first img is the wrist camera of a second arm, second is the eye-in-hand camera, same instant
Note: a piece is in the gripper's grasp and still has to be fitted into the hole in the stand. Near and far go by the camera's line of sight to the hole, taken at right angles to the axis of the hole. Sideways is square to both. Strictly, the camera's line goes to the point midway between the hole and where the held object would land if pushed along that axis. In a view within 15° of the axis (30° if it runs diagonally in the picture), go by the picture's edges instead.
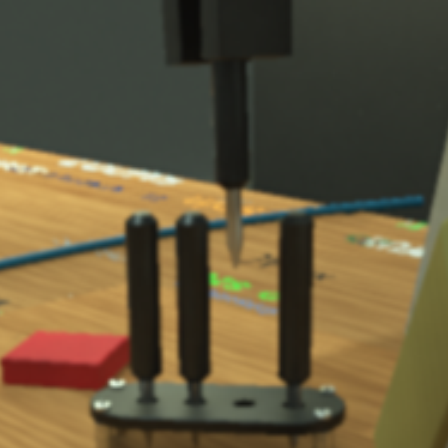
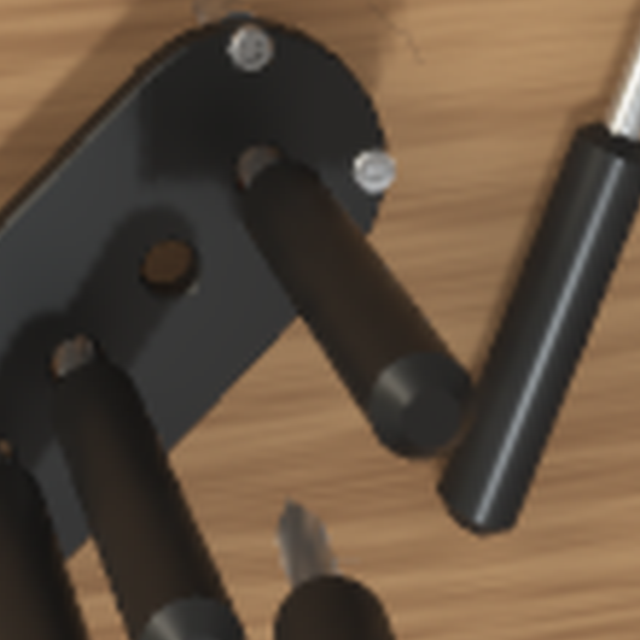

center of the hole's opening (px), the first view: [244, 403]
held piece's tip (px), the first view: [235, 269]
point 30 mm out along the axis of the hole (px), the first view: [243, 293]
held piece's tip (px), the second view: [290, 500]
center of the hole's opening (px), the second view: [171, 271]
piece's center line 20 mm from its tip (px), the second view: [327, 621]
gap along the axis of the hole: 37.3 mm
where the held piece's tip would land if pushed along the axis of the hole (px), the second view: [188, 308]
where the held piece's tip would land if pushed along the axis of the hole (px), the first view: [236, 408]
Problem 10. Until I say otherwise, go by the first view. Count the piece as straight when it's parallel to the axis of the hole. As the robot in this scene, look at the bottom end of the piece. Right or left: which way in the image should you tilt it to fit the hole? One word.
left
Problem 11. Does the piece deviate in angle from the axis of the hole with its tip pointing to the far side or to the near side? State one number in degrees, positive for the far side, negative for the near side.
-8
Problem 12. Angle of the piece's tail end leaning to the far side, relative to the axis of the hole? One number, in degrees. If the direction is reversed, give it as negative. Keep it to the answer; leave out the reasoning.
8
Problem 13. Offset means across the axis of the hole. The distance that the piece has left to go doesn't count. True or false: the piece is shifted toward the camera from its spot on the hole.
True
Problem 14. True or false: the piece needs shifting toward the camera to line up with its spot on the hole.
False
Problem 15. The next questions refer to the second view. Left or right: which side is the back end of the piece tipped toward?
Left
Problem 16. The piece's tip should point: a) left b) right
a
